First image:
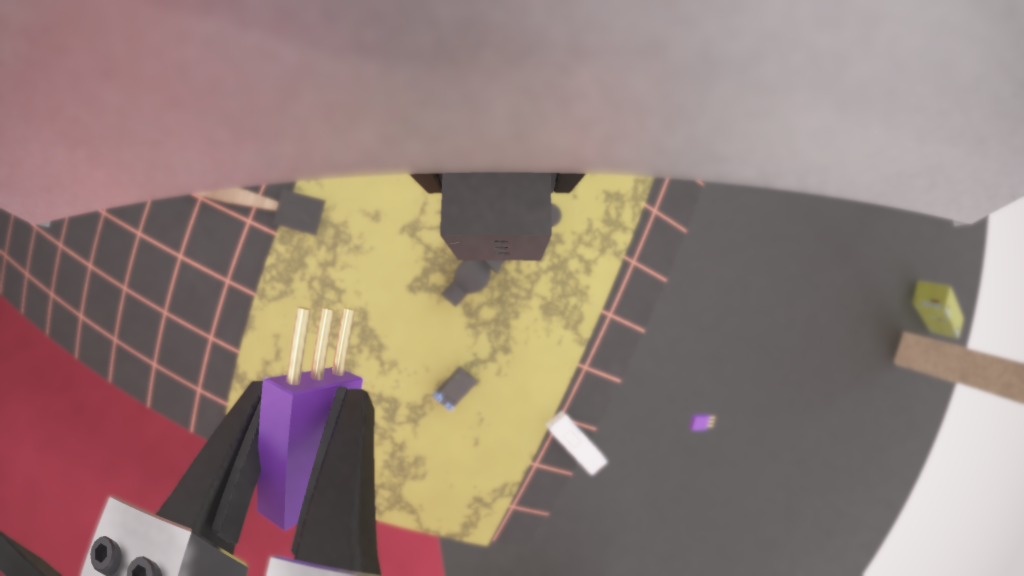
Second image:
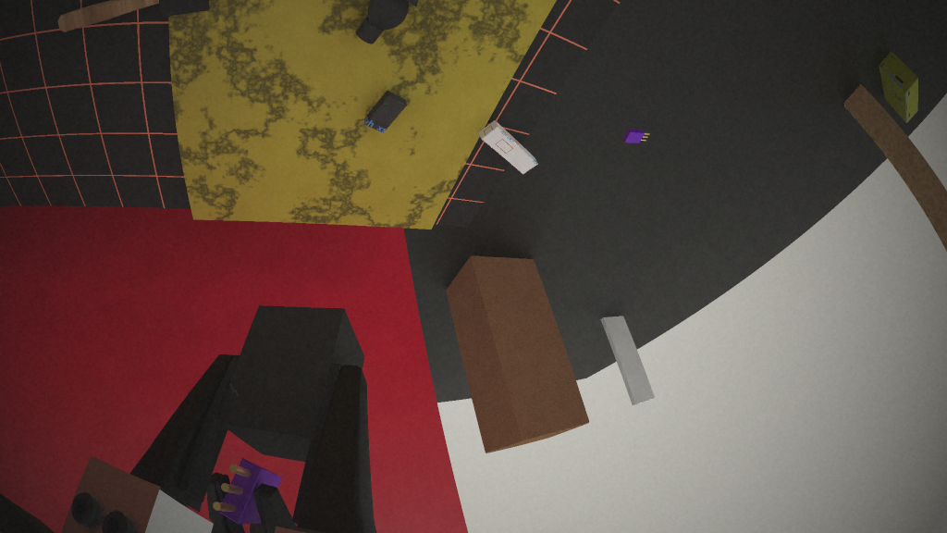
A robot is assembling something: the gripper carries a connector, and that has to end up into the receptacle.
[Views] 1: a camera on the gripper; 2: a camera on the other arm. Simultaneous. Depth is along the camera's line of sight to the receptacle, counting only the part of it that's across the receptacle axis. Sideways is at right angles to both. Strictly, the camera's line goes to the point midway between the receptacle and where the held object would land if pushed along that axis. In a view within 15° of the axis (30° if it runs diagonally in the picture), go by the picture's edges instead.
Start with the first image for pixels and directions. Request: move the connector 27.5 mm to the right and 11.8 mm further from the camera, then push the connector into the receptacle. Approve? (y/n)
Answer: No. Swing the connector's back end 11 deg to the right and 10 deg nearer to the camera, pivoting on its tip. Twist it 15 deg clockwise, as seen from its back end. Then make that move, and guide it straight in.
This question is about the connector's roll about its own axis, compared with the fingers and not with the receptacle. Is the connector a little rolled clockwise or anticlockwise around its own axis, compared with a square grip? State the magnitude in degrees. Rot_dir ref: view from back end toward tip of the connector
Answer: anticlockwise, 16 deg
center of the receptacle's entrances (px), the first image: (501, 248)
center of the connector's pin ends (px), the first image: (328, 308)
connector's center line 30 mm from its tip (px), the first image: (305, 487)
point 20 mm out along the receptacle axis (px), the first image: (500, 361)
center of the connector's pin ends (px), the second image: (224, 487)
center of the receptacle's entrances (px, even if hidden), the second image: (315, 410)
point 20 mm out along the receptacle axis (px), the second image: (344, 443)
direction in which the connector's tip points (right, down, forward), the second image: [0.23, -0.59, -0.78]
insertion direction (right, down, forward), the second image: [0.00, -0.69, -0.72]
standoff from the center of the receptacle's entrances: 12.0 mm
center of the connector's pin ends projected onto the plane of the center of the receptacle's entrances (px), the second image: (194, 471)
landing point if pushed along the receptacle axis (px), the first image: (333, 226)
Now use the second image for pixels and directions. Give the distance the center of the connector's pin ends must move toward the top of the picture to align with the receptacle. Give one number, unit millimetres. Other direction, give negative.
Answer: 25.3
